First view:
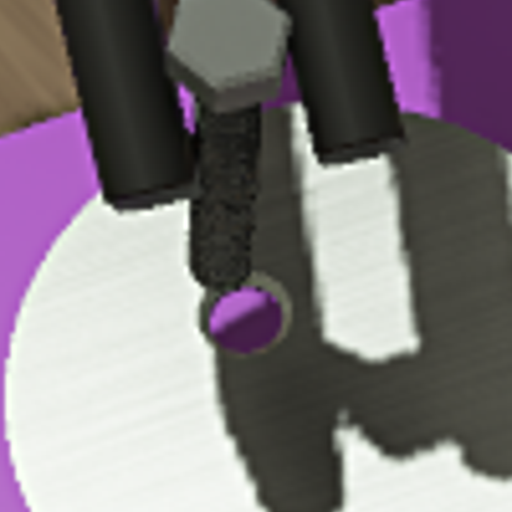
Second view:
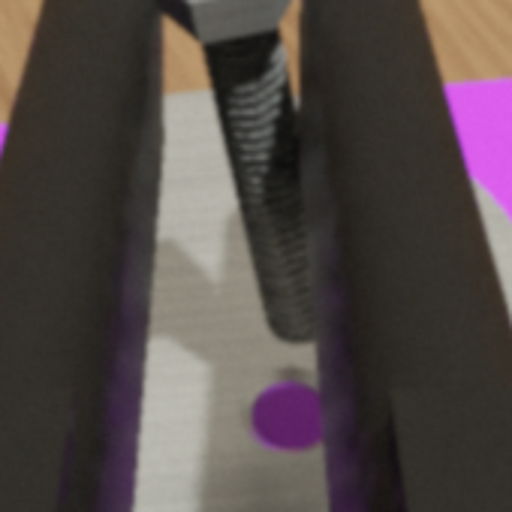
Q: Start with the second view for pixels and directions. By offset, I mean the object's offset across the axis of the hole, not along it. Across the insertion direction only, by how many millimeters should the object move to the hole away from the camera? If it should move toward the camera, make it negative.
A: -0.9 mm

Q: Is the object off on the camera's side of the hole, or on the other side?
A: the other side

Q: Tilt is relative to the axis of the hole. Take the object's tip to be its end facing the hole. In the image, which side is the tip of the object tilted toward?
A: Right

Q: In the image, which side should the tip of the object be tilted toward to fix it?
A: Left

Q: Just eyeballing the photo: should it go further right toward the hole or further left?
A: It should go further left.

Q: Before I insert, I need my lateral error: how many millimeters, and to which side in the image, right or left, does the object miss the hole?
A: 0.7 mm, right

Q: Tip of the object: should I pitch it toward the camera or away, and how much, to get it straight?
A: Away, 2°

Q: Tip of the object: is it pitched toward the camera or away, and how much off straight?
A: Toward, 2°

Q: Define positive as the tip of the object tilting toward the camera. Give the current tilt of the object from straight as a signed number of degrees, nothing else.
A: 2
